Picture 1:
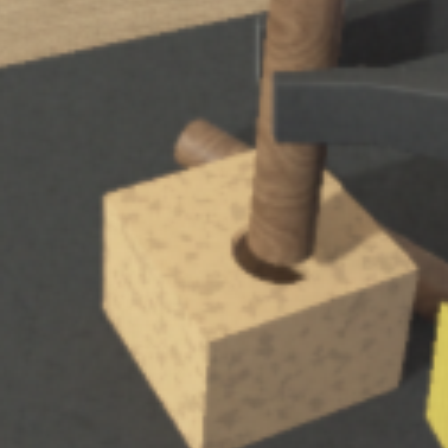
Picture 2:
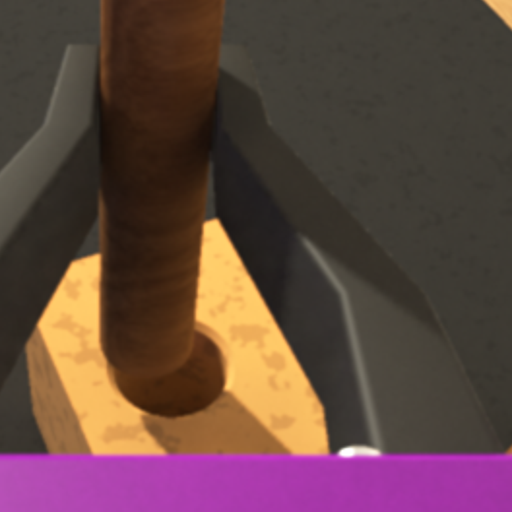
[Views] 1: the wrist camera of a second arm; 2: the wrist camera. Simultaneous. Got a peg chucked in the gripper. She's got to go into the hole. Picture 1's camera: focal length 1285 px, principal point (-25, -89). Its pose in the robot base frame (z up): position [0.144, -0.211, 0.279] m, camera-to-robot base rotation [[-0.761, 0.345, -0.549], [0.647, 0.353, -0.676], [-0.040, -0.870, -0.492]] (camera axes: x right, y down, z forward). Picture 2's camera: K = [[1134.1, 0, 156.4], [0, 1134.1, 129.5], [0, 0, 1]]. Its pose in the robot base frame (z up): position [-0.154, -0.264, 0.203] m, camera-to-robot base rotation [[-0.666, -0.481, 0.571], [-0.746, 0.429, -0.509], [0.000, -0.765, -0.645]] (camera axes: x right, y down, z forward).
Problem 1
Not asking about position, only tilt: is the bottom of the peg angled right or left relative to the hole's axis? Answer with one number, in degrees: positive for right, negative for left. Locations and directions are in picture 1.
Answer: -0.1
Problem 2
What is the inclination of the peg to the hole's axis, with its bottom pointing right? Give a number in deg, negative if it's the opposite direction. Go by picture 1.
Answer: -0.1
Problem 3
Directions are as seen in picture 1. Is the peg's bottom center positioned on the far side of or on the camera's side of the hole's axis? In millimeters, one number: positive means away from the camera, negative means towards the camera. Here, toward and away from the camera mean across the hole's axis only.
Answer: -4
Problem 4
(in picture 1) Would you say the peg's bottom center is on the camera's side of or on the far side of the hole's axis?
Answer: camera's side
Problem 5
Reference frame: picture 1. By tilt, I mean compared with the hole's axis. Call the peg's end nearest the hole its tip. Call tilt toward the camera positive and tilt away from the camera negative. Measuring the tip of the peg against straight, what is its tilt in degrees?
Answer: +2.3°
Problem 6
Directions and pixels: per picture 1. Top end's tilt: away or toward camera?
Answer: away
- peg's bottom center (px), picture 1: (281, 242)
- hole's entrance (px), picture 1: (276, 251)
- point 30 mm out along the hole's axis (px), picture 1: (285, 158)
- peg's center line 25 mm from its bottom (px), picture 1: (289, 161)
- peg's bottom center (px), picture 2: (146, 339)
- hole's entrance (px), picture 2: (170, 365)
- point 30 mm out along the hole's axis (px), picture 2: (172, 246)
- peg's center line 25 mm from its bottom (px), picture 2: (151, 238)
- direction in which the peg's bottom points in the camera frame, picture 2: [-0.04, 0.76, 0.65]
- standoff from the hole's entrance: 7 mm
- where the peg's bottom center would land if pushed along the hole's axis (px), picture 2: (146, 365)
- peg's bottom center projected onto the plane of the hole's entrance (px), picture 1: (278, 263)
